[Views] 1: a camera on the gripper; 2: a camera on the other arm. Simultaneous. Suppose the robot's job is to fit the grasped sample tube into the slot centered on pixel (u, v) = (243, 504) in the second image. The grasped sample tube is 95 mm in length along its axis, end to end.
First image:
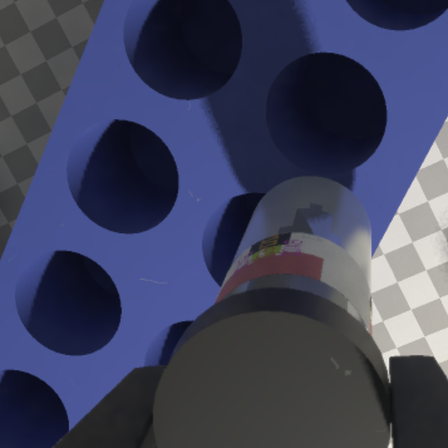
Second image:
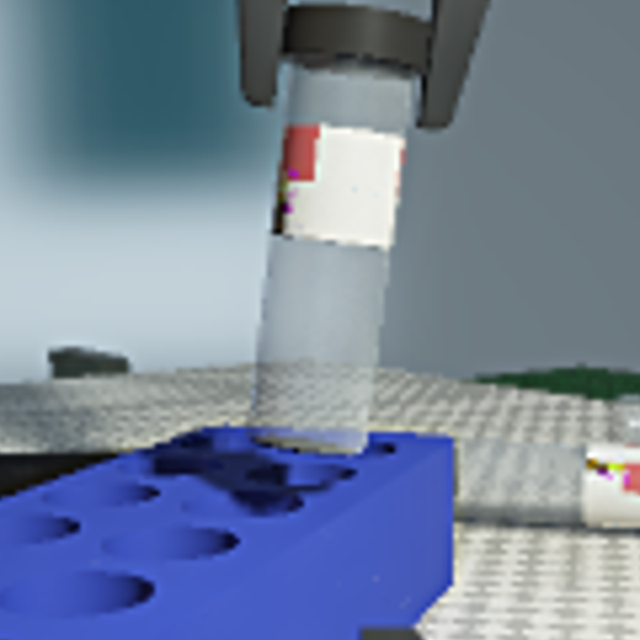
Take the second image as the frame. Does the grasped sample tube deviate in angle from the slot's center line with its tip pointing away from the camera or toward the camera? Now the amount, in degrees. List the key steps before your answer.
If it were straight, the grasped sample tube would be seen about 80° from end-on
It's seen about 82° from end-on
Its tail end leans 82 - 80 = 2° away from the camera, so its tip points toward the camera
Answer: toward, 2°

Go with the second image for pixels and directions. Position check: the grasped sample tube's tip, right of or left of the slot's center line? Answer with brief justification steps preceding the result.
Tip at (304, 445), slot at (243, 504)
Gap along the axis ≈ 11.6 mm
Pushed straight in, it lands at (305, 494)
Its miss has a component of 62.3 px right
Scale that way ≈ 4.36 px/mm
Offset = 62.3 / 4.36 = 14.3 mm
Answer: right

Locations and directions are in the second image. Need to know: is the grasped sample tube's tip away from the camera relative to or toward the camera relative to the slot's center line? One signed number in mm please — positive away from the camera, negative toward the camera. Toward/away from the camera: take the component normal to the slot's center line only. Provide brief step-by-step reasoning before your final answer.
The second image: tip at (304, 445), slot at (243, 504)
The first image: tip at (310, 234), slot at (259, 249)
Let g be the gap along the axis, d the offset away from the second image's camera, and s the offset to the right in the second image
s ≈ 14.3 mm
In the second image it looks 13.2 mm out along the axis: 0.98 g + 0.22 d - 0.01 s = 13.2
In the first image it looks -9.9 mm out along the axis: 0.38 g - 0.76 d - 0.52 s = -9.9
Solving: g = 11.6 mm, d = 9.0 mm
Answer: 9.0

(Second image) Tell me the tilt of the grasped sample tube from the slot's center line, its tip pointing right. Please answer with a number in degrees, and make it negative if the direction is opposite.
-8
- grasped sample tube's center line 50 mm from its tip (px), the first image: (294, 311)
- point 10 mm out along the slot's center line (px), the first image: (248, 262)
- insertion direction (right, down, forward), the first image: [0.16, -0.28, 0.95]
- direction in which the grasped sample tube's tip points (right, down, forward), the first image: [0.02, -0.27, 0.96]
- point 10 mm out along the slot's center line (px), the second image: (242, 460)
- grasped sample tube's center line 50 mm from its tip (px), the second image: (331, 226)
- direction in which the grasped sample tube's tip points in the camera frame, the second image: [-0.12, 0.98, 0.18]
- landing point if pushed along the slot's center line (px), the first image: (320, 220)

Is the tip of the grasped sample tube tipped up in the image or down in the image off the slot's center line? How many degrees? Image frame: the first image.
down, 1°

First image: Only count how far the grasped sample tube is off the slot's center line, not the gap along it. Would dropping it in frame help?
Yes

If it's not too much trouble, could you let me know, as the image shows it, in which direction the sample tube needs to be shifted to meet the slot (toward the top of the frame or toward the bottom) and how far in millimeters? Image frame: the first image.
Toward the bottom of the frame, 7.9 mm
